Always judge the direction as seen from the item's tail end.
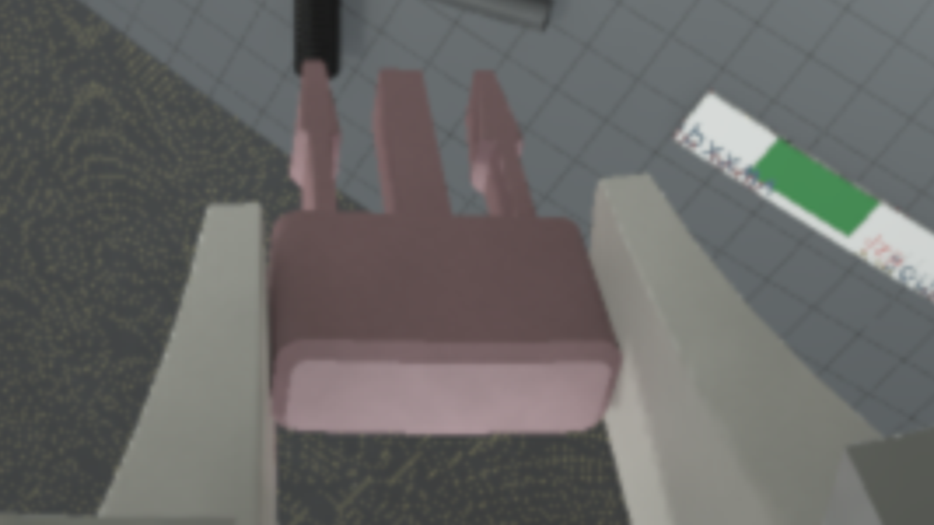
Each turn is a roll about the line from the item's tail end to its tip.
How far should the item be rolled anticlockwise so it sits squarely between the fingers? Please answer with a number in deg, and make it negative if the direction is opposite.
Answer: +7.4
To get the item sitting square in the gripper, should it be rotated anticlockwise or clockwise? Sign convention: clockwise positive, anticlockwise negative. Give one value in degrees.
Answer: -7.4
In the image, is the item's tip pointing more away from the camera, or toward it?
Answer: Away
